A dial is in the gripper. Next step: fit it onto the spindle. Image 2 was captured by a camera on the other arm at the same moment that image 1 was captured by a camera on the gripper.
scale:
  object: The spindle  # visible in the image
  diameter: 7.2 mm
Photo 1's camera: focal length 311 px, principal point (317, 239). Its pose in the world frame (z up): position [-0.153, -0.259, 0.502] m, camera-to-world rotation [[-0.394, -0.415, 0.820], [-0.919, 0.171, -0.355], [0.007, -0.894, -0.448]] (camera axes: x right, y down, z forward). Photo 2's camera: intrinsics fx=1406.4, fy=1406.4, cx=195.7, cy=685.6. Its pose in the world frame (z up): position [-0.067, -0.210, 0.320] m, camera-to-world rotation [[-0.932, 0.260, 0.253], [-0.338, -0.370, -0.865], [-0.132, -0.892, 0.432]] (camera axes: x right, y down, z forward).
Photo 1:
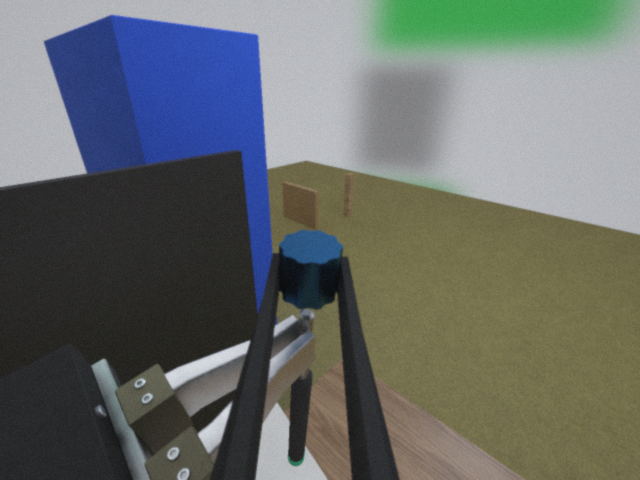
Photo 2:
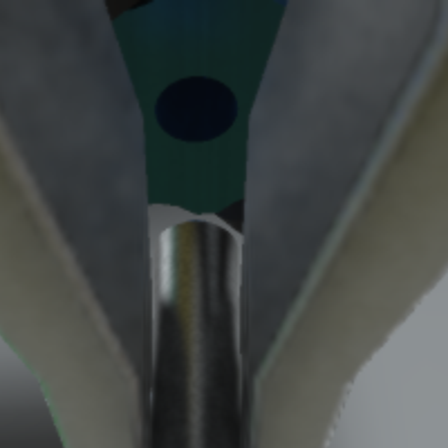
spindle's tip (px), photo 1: (306, 312)
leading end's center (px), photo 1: (308, 289)
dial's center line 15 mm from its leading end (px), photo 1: (310, 261)
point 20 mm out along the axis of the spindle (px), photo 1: (309, 279)
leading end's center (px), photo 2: (196, 110)
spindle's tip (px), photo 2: (196, 236)
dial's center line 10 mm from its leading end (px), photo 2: (192, 31)
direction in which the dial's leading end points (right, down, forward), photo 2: [0.04, 0.90, -0.42]
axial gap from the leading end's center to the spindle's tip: 14 mm
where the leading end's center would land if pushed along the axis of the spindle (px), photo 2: (196, 236)
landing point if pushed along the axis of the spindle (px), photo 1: (306, 312)

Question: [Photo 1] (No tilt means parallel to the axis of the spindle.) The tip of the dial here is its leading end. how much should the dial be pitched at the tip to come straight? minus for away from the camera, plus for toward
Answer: -2°

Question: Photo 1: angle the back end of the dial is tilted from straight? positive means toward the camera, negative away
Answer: -2°

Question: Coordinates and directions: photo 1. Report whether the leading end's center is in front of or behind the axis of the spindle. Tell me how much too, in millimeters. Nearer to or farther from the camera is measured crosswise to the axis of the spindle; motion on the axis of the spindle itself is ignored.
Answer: 0 mm

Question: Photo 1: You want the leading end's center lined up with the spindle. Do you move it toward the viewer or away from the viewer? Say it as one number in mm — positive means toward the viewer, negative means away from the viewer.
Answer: 0
